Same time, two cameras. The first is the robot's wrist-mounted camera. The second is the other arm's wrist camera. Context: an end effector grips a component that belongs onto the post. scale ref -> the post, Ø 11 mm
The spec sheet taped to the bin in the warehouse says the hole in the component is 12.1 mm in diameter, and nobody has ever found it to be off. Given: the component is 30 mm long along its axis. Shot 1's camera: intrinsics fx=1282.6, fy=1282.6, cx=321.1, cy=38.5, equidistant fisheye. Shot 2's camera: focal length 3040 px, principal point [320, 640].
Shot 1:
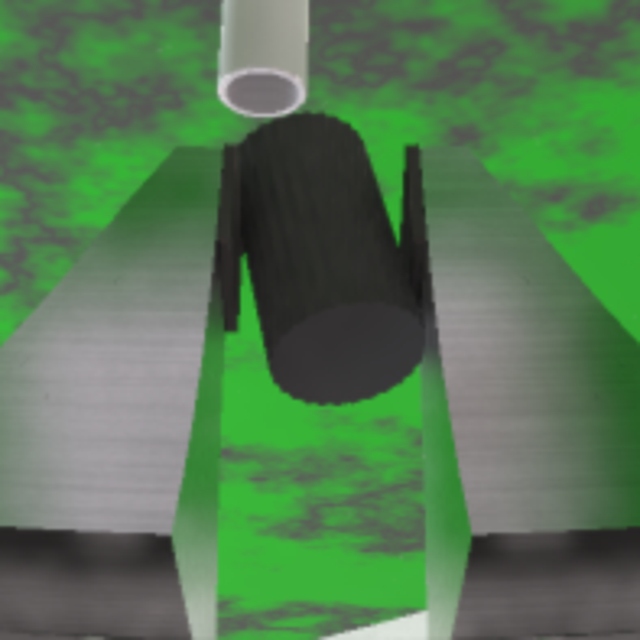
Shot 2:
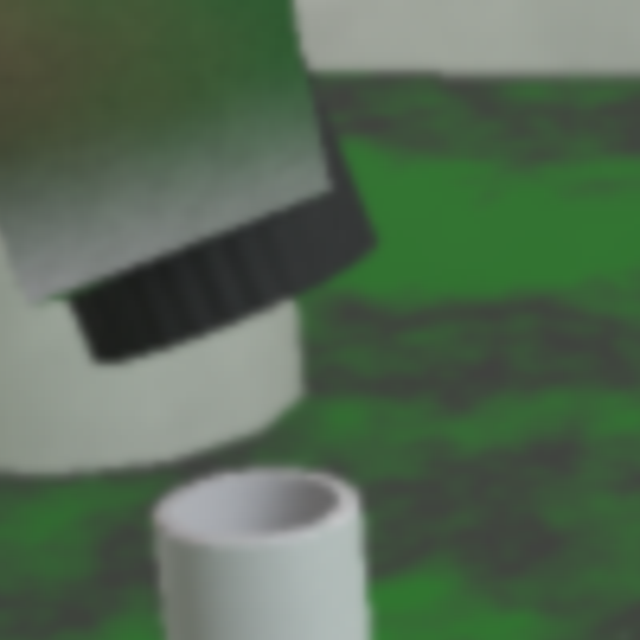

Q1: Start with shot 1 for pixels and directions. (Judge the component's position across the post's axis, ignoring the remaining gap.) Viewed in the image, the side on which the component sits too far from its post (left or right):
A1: Right
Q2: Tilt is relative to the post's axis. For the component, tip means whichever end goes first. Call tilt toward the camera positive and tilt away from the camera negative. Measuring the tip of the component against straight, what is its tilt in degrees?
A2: -16.8°
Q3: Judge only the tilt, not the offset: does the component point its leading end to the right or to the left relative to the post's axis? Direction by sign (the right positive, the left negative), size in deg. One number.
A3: -10.5
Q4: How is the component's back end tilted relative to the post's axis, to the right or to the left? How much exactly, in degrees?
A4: Right, 10.5 degrees
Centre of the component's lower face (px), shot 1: [298, 165]
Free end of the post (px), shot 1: [262, 93]
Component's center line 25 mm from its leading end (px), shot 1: [340, 322]
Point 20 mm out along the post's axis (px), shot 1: [257, 237]
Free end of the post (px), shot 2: [256, 504]
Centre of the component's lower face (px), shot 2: [235, 302]
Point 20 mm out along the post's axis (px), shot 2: [224, 138]
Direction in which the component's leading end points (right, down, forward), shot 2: [0.38, 0.89, 0.24]
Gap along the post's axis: 9.9 mm
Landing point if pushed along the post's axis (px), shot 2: [251, 475]
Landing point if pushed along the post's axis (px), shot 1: [299, 96]
